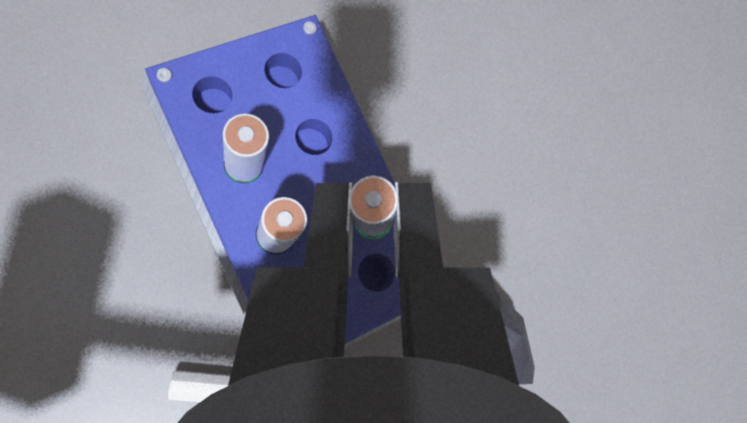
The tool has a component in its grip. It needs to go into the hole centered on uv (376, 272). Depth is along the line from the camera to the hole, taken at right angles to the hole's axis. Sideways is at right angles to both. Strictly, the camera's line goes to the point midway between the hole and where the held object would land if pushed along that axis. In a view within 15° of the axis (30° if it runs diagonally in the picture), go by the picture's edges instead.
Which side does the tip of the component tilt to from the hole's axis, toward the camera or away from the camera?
away

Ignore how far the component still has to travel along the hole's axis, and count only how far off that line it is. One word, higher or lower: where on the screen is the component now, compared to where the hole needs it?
higher

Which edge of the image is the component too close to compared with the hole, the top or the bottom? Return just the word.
top

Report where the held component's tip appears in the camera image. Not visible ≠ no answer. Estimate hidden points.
[373, 220]

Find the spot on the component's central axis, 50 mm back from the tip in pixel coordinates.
[373, 199]

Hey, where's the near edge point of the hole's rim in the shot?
[359, 280]

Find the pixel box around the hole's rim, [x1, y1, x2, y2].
[358, 253, 395, 291]

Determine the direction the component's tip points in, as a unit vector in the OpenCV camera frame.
[0.00, 0.14, 0.99]

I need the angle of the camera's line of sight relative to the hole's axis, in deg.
15 degrees

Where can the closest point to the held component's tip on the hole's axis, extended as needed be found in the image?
[383, 270]

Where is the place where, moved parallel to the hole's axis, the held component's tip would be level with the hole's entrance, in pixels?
[367, 224]

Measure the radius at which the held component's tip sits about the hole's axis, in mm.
19.4 mm
